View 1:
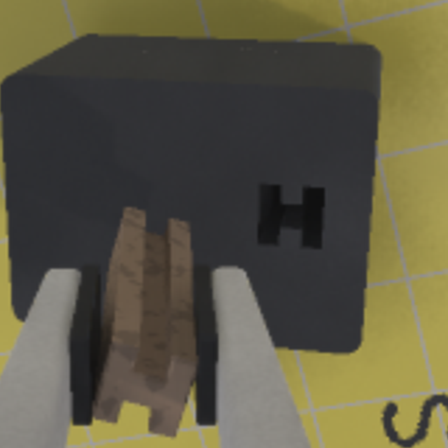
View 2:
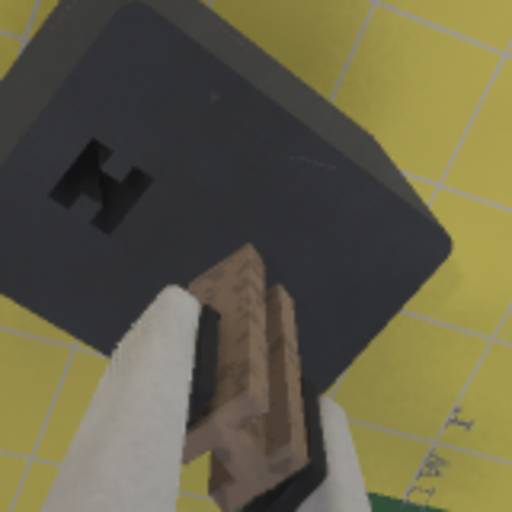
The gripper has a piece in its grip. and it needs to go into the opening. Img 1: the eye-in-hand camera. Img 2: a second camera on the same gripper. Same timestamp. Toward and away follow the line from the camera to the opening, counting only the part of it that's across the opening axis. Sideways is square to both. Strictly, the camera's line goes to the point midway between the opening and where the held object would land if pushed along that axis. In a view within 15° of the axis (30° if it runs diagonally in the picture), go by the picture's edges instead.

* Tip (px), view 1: (148, 243)
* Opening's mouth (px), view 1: (290, 216)
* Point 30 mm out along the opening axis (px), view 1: (271, 283)
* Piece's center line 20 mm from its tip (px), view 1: (147, 291)
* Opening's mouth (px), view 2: (101, 187)
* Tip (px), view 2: (240, 291)
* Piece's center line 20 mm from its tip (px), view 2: (239, 344)
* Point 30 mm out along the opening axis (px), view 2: (114, 280)
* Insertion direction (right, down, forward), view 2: [-0.17, -0.46, 0.87]
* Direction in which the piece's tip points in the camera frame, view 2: [-0.01, -0.34, 0.94]
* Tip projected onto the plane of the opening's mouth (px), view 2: (228, 255)
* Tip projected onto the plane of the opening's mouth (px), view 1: (164, 219)
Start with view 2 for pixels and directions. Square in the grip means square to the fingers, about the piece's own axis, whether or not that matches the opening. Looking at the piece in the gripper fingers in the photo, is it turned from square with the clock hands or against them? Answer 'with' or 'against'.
with
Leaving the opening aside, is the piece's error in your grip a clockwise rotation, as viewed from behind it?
Yes
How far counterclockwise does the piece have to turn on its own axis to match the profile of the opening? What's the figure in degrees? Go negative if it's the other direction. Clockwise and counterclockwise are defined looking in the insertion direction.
16
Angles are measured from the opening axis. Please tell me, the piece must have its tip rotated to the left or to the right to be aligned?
To the left.
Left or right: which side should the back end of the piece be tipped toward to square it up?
Right
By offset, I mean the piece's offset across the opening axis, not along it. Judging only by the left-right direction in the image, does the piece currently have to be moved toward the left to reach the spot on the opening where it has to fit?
Yes
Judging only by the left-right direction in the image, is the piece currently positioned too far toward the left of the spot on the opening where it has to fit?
No
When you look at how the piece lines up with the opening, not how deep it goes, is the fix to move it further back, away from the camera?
No
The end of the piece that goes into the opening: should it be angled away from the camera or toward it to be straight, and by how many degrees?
Toward the camera, 10°
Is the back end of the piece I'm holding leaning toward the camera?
Yes.
